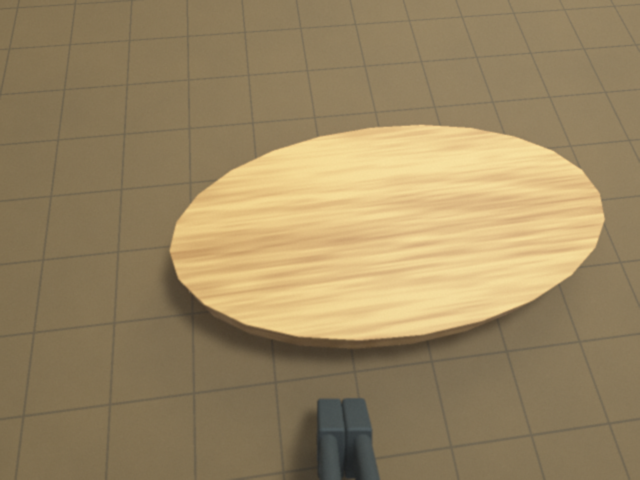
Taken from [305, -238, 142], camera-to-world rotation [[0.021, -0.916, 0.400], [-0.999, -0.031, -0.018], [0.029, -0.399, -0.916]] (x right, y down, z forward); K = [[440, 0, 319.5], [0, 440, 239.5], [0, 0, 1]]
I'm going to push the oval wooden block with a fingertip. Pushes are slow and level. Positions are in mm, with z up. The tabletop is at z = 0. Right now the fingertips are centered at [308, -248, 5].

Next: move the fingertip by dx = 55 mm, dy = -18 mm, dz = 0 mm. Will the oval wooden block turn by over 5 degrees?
No
